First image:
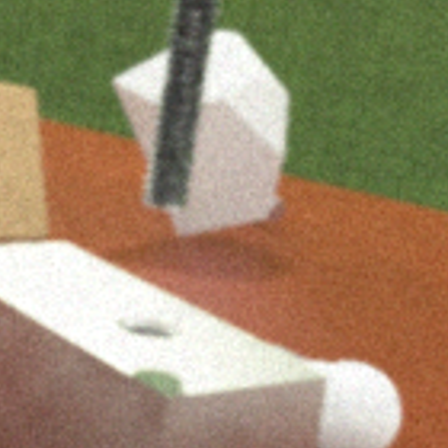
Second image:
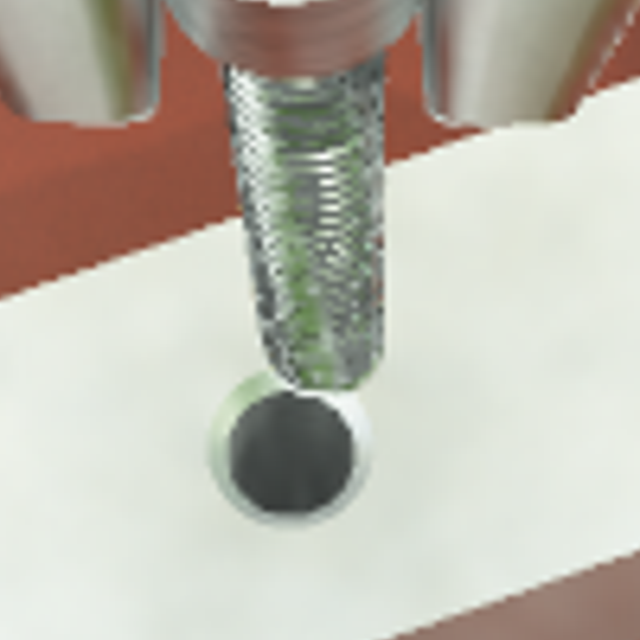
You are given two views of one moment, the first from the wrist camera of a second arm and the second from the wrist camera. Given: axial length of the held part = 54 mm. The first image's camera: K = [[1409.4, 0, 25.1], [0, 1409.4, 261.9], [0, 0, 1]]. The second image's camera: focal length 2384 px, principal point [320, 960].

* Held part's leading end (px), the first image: [164, 204]
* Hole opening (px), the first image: [149, 327]
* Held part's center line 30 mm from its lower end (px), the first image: [192, 28]
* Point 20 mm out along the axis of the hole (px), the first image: [165, 215]
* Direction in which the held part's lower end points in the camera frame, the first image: [-0.13, 0.95, 0.29]
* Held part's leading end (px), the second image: [322, 341]
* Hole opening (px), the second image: [290, 447]
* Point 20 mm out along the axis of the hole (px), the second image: [287, 344]
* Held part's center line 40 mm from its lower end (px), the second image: [300, 25]
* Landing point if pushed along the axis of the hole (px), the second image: [322, 451]
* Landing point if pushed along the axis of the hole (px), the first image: [147, 323]

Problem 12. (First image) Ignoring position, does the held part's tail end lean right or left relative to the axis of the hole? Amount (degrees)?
Right, 0.9°

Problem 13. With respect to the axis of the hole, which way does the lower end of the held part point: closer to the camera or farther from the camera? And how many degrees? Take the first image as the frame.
Farther, 1.4°

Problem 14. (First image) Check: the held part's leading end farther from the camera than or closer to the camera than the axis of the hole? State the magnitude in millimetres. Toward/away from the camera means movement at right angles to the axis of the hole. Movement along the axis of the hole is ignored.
Farther, 2.2 mm

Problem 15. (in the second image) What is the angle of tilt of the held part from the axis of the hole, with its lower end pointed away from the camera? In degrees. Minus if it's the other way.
+0.4

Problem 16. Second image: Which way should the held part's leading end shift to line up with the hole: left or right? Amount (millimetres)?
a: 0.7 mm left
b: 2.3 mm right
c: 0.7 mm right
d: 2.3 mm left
d

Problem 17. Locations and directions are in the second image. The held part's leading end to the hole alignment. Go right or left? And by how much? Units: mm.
Left, 2.3 mm
